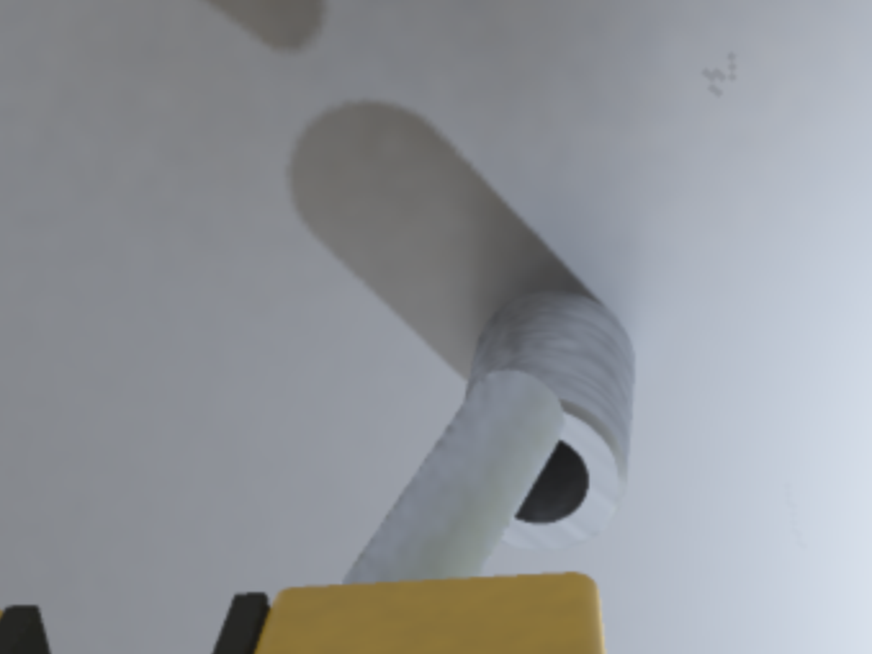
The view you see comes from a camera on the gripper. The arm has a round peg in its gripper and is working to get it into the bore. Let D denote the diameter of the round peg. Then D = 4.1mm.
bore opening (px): (538, 479)
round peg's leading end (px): (516, 413)
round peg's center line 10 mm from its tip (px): (433, 544)
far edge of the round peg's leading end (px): (511, 454)
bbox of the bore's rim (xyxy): [486, 434, 589, 523]
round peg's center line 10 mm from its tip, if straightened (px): (495, 532)
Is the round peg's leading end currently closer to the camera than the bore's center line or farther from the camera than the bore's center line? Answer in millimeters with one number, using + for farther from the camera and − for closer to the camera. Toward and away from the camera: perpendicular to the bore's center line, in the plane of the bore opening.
-4.8
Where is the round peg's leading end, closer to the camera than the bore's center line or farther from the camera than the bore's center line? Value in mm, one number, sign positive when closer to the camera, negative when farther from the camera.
4.8
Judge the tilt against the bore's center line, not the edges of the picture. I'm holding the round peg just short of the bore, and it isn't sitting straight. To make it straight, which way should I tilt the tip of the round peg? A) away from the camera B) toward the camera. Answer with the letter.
A
